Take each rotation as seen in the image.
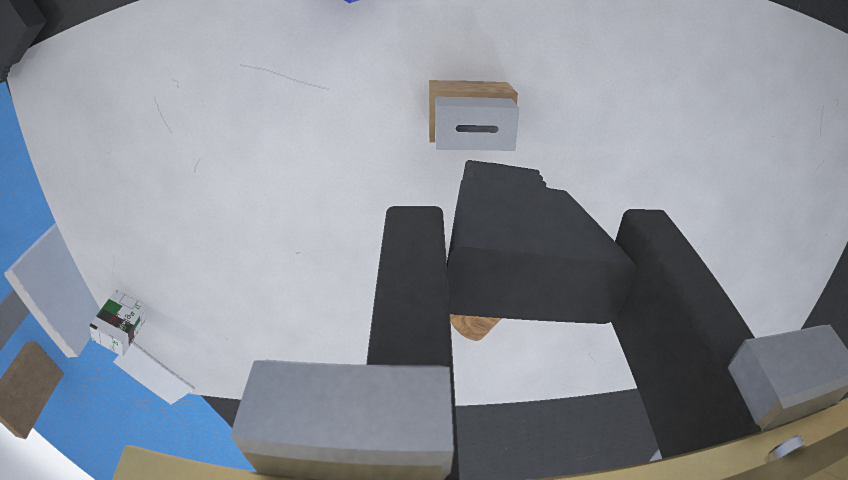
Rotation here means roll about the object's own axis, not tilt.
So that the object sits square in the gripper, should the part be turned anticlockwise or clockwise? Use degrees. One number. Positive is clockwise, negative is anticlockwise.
-7
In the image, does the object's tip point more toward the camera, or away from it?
away
